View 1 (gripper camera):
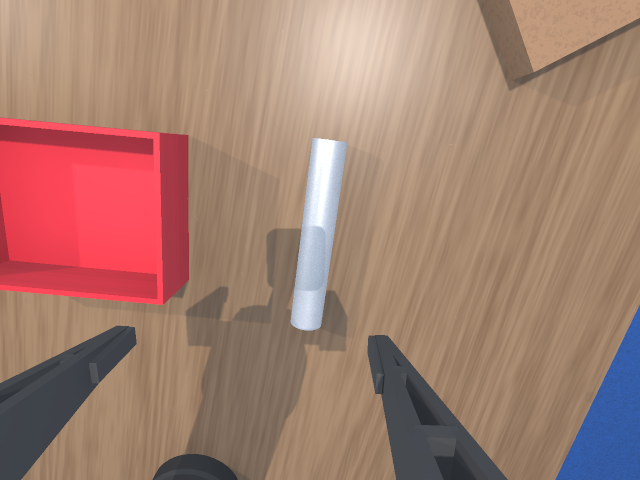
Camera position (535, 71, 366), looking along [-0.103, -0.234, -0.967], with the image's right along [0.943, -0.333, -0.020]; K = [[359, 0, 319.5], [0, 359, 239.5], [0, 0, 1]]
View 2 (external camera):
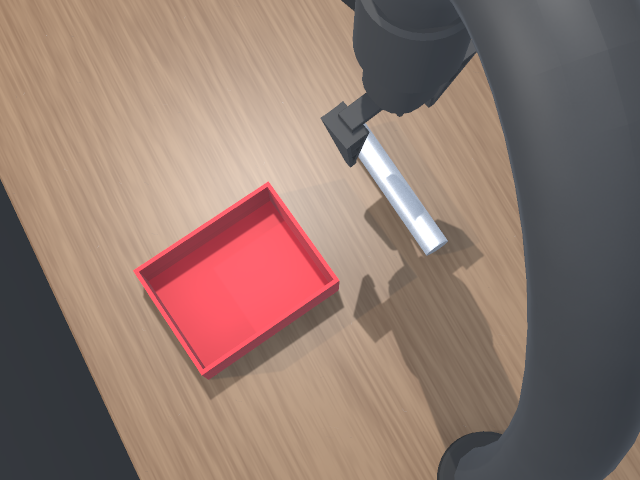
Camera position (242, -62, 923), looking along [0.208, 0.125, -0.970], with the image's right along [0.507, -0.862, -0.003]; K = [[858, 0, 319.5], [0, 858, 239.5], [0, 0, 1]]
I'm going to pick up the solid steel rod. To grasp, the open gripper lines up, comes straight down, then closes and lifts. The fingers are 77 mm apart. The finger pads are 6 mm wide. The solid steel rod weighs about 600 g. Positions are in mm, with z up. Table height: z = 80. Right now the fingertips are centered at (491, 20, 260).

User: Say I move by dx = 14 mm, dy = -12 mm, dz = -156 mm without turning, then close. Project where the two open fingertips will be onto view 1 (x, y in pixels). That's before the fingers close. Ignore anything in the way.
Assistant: (265, 238) and (367, 241)

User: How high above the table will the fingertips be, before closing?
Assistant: 24 mm

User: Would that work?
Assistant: No
